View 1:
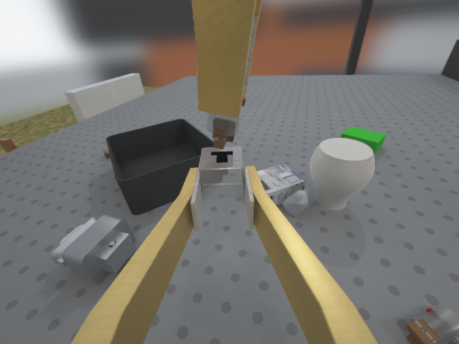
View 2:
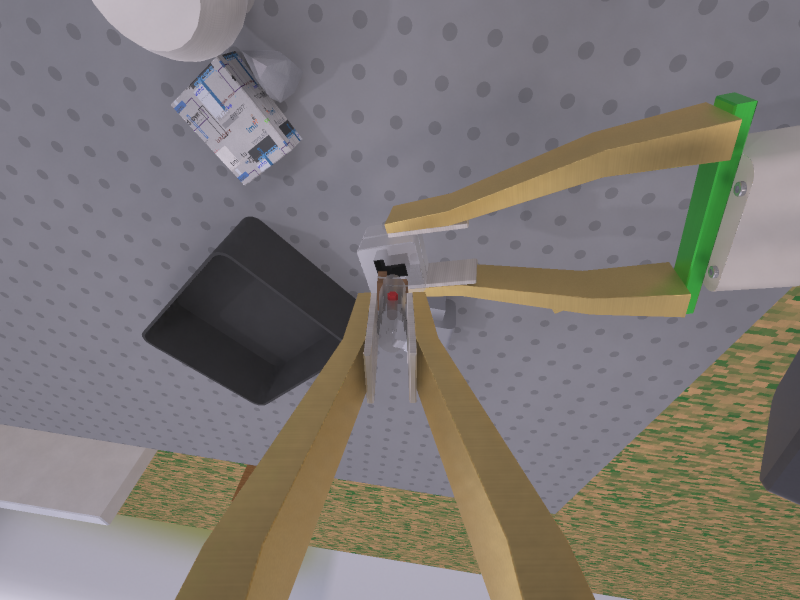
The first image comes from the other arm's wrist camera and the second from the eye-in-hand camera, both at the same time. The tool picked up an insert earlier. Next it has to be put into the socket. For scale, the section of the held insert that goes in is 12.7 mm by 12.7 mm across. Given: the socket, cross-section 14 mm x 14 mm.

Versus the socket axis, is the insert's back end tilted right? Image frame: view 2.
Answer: yes
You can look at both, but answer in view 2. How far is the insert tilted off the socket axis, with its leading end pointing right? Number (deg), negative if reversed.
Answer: -6
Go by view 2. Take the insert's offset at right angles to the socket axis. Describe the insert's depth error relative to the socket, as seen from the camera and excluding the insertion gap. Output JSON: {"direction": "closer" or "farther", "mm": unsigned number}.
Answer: {"direction": "closer", "mm": 0.9}
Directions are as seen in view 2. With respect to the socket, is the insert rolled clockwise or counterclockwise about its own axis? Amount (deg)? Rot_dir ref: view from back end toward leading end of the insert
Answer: clockwise, 15°
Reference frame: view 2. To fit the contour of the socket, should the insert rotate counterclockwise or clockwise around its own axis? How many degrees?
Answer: counterclockwise, 15°
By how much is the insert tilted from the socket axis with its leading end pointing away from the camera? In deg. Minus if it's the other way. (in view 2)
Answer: 10
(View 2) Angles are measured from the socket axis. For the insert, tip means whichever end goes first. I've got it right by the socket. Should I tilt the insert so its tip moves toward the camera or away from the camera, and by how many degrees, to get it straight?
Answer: Tip toward the camera, 10°
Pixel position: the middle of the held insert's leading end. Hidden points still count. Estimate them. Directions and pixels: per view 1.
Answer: (221, 142)
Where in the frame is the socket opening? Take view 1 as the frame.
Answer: (222, 156)
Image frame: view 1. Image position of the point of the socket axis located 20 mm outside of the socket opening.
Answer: (220, 126)
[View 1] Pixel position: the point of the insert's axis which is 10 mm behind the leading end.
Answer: (222, 128)
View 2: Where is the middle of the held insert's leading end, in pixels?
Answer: (392, 284)
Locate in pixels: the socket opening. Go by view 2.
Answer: (391, 271)
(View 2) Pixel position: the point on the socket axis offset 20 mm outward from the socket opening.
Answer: (385, 298)
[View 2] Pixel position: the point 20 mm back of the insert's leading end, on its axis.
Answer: (392, 308)
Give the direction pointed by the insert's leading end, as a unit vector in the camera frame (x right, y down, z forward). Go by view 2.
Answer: [-0.01, -0.50, 0.87]
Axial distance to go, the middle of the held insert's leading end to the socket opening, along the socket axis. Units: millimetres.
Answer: 10.4 mm
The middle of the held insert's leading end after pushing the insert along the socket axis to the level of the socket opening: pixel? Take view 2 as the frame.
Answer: (395, 270)
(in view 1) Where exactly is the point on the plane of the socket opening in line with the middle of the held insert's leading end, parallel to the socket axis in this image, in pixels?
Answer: (222, 158)
